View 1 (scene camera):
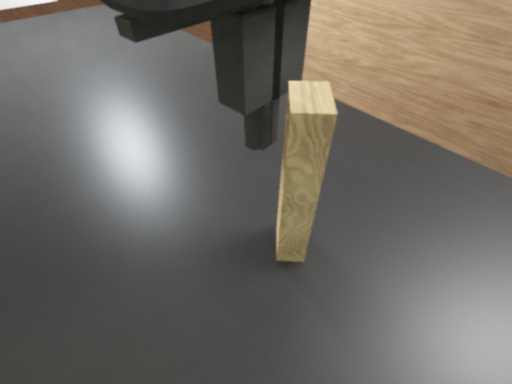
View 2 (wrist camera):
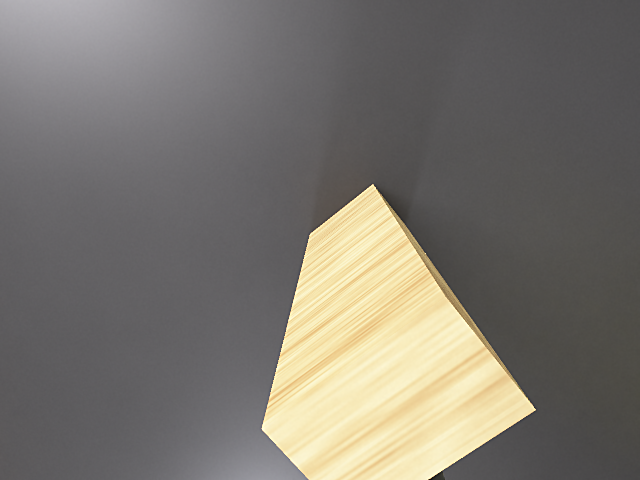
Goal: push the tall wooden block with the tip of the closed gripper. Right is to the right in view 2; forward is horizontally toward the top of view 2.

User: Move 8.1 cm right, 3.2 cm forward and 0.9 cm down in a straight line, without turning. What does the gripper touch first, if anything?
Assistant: The tall wooden block
